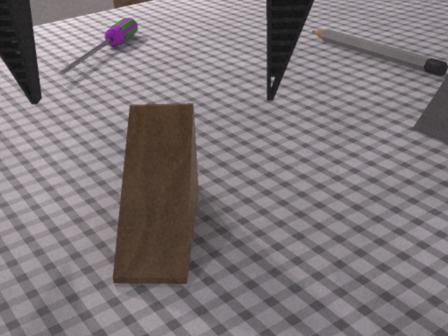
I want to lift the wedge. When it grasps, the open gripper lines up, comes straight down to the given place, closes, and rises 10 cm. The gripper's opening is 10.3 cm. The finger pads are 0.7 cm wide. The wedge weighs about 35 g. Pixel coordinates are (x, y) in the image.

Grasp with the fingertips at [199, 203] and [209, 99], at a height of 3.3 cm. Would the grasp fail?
Yes.
